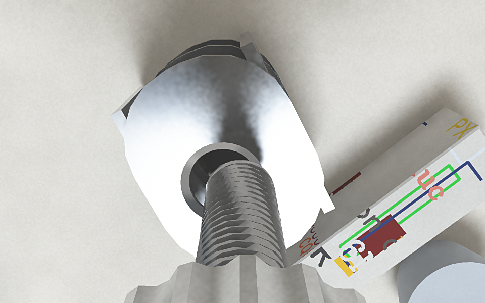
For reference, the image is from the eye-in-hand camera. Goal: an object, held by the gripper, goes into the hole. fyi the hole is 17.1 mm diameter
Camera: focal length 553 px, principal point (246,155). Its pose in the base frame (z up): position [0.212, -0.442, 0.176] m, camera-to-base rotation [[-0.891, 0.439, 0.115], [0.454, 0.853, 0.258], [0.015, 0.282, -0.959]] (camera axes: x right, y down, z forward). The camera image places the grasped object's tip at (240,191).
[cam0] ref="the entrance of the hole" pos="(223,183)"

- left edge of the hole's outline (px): (188,182)
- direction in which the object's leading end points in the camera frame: [-0.02, -0.33, 0.95]
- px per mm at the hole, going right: 4.1
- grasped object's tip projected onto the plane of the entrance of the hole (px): (240,174)
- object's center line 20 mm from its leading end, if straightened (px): (241,227)

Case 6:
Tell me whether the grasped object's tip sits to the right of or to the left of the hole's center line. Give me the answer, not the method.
right

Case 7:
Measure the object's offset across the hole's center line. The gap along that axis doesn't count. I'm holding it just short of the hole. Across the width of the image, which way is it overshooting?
To the right.

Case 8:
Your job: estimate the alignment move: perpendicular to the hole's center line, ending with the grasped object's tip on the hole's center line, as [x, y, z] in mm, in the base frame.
[4.9, 0.0, 0.0]

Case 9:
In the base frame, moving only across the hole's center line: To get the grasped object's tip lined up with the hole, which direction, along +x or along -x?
+x

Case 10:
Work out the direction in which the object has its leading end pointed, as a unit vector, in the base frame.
[-0.02, -0.04, -1.00]

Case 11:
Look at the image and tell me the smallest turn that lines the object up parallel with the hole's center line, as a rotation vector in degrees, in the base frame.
[2, -1, 0]

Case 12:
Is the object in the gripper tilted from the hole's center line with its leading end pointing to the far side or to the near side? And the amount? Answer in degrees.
near side, 3 degrees

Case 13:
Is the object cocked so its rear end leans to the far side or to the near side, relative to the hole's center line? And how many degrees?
far side, 3 degrees

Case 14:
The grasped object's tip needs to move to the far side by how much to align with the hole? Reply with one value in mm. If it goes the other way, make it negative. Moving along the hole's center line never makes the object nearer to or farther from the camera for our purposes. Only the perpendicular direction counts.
2.4

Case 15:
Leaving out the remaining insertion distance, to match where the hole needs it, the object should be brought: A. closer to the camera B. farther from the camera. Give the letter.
B
